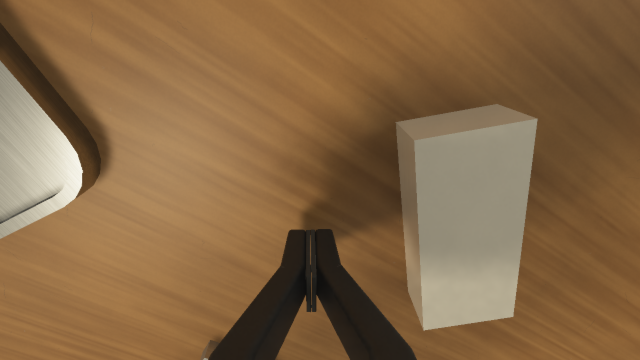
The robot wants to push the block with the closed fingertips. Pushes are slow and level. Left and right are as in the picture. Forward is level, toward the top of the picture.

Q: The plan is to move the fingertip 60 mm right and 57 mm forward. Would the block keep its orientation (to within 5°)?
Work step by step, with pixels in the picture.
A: The push goes from (310, 245) to (444, 137).
In the picture, it goes mostly right.
The center of mass is at (457, 224).
The push's line passes above the center of mass.
Pushing right, above the center of mass, turns it clockwise.
Answer: No.
